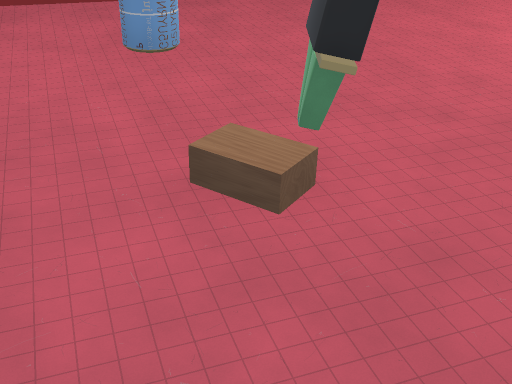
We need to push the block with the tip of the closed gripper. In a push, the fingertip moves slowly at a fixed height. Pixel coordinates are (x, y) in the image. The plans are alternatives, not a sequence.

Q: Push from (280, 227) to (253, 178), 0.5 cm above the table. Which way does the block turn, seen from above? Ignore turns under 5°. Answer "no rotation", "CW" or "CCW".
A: CCW

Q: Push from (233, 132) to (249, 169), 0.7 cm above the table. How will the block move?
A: It slides, and turns counterclockwise by about 25° (seen from above).

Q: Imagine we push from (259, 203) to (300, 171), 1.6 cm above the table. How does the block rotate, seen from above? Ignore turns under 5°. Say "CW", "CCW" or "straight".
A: CCW

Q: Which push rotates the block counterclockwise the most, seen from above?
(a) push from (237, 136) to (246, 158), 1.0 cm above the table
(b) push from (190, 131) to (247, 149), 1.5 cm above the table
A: (a)

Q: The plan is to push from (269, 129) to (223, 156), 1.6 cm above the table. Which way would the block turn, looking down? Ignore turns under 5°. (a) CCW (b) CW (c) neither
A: a

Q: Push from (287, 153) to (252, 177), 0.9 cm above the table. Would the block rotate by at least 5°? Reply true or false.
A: true
